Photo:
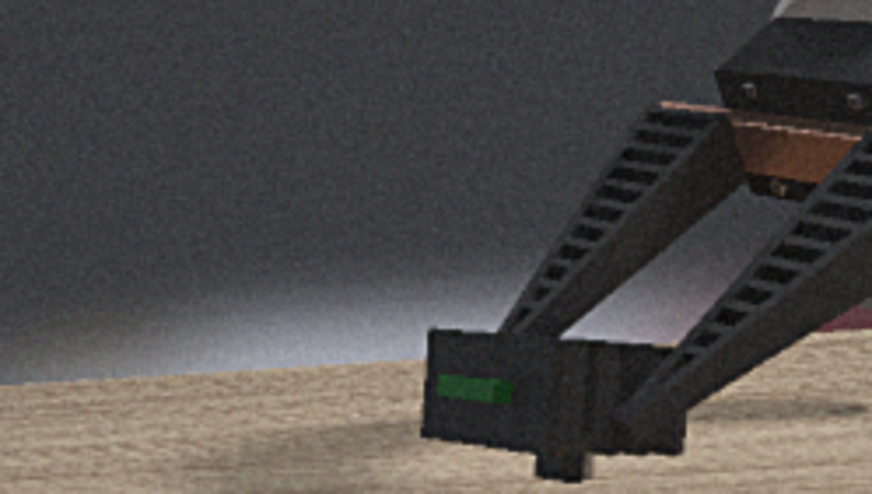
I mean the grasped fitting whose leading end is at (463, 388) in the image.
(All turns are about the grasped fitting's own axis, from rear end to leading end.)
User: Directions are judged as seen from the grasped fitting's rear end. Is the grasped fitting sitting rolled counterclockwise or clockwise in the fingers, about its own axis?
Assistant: Clockwise
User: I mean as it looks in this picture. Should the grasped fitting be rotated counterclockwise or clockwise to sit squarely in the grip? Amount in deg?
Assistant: 10° clockwise
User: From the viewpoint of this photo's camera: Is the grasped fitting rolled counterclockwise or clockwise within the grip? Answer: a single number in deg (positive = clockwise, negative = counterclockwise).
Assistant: -10
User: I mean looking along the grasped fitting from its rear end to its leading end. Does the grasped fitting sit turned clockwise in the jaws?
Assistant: Yes
